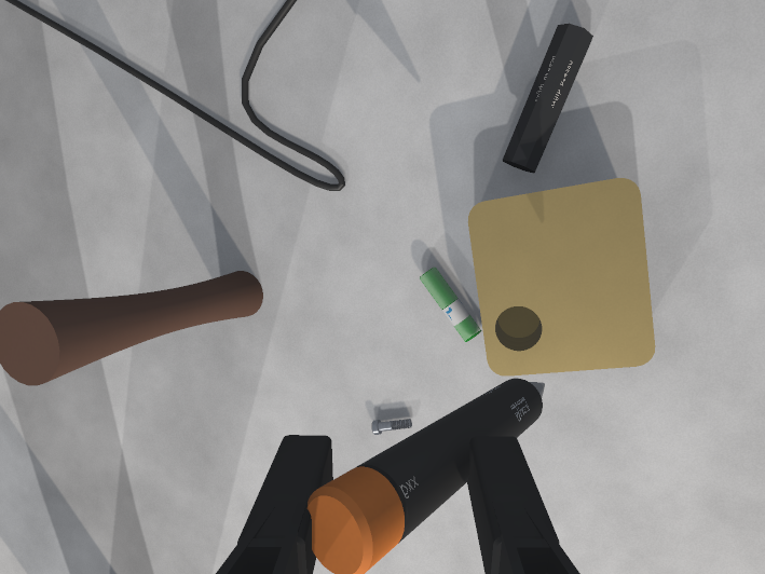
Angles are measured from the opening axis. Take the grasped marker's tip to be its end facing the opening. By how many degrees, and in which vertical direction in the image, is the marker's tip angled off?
3° down
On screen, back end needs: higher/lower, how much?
Lower, 3°
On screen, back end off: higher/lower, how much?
Higher, 3°
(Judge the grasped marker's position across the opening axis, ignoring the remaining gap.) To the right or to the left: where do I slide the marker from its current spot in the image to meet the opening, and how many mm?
To the left, 8.7 mm
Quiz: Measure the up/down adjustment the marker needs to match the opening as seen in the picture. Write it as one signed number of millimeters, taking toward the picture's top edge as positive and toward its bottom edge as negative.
+9.4 mm
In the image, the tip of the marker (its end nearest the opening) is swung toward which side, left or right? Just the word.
right
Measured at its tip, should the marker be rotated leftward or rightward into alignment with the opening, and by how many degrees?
Leftward, 20°
